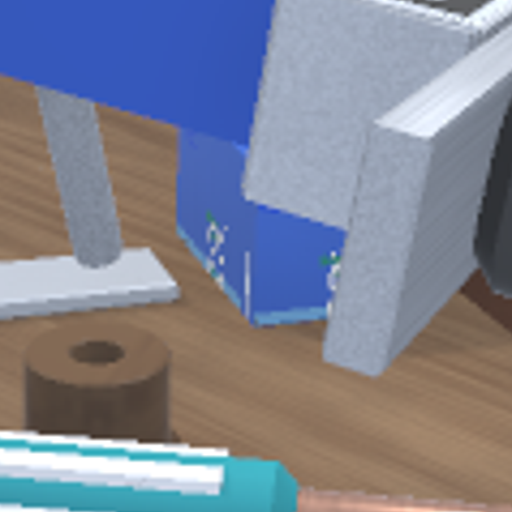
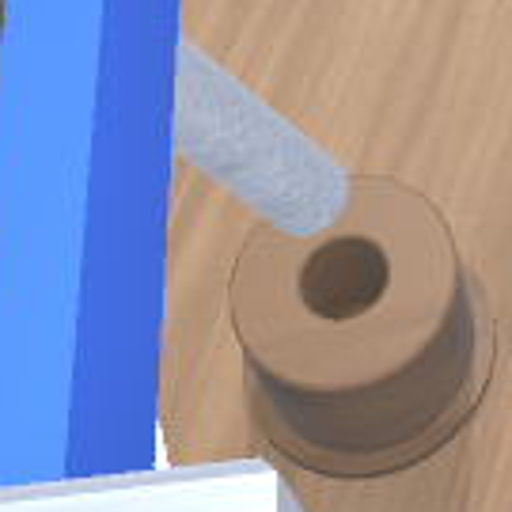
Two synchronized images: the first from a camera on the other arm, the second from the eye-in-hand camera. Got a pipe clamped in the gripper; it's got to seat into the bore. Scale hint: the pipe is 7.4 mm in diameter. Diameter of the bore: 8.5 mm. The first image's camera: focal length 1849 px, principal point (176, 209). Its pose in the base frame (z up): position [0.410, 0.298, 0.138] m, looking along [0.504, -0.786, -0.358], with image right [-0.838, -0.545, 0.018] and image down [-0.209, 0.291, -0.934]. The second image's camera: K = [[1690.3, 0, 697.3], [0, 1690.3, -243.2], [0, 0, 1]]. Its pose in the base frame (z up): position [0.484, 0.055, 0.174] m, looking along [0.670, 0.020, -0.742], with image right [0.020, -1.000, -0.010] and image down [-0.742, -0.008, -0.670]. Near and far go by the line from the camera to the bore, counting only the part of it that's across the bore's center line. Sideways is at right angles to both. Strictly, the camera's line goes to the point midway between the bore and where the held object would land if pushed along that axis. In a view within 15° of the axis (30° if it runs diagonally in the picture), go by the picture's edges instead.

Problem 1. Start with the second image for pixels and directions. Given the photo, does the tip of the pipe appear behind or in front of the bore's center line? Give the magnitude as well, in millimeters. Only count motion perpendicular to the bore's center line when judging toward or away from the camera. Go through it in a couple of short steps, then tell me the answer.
The second image: tip at (312, 197), bore at (343, 276)
The first image: tip at (98, 251), bore at (97, 351)
Let g be the gap along the axis, d the offset away from the second image's camera, and s the offset to the right in the second image
s ≈ -0.1 mm
In the second image it looks 7.5 mm out along the axis: 0.46 g + 0.89 d = 7.5
In the first image it looks 14.8 mm out along the axis: 0.9 g + 0.06 d + 0.43 s = 14.8
Solving: g = 16.5 mm, d = -0.1 mm
Answer: in front, 0.1 mm

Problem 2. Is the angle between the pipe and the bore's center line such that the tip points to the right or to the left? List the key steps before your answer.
Tip at (312, 197)
20 mm back along its center line: (183, 97)
If it were straight, that would be at (268, 80)
The difference has a component of 85.9 px to the left
At about 12.91 px/mm, that's 85.9 / 12.91 = 6.7 mm
Its top leans asin(6.7 / 20) = 20° that way, so its tip points to the right
Answer: right
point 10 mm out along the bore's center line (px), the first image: (97, 290)
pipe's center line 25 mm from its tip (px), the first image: (69, 118)
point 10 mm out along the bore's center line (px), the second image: (325, 228)
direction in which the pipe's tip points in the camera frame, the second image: [0.36, 0.60, 0.72]
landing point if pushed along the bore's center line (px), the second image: (342, 278)
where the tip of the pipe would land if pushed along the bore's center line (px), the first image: (98, 351)

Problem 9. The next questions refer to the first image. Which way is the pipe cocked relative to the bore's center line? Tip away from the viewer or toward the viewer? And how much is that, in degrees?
away, 19°

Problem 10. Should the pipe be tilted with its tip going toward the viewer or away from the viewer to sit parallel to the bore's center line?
toward
